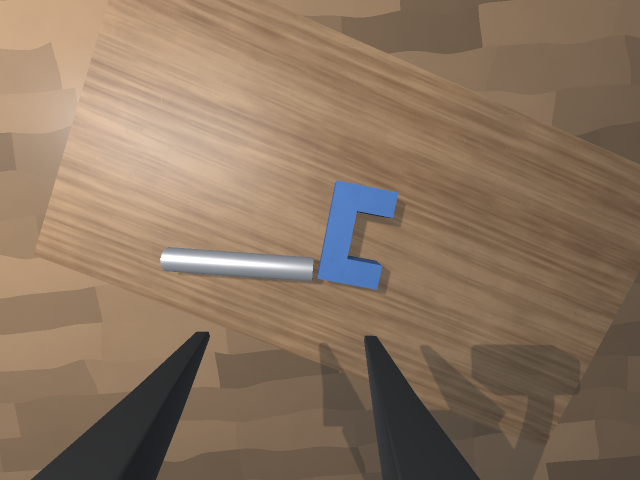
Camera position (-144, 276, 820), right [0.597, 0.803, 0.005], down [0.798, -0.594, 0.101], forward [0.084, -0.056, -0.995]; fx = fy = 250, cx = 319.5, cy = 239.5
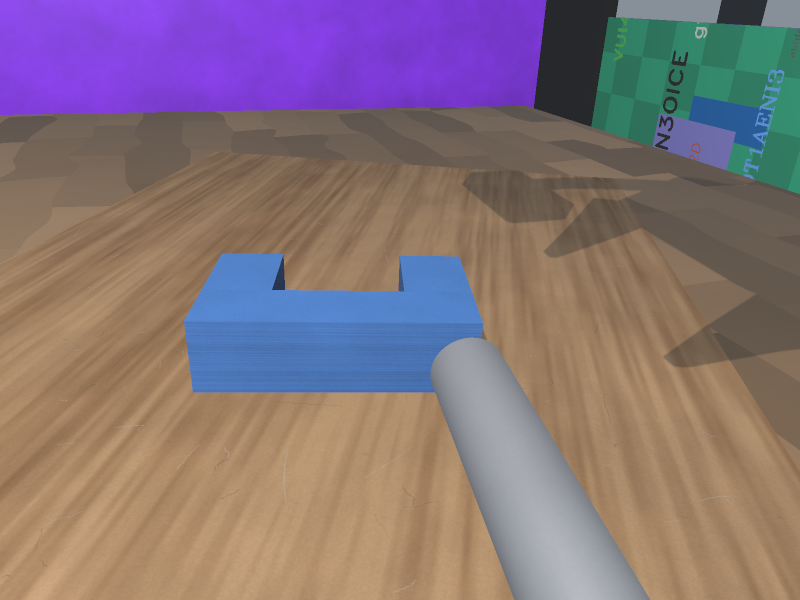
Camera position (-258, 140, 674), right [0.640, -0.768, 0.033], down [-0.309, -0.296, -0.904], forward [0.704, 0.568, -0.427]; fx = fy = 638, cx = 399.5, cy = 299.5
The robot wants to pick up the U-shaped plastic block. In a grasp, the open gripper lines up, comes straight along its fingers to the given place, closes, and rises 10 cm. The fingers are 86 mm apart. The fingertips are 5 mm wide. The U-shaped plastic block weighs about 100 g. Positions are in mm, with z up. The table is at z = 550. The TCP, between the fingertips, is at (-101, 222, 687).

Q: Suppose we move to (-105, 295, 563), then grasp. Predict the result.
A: It's held firmly, and lifts cleanly.

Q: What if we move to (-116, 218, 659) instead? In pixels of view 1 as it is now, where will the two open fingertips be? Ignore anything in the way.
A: (209, 299) and (339, 302)

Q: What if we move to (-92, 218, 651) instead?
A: (235, 322) and (358, 325)
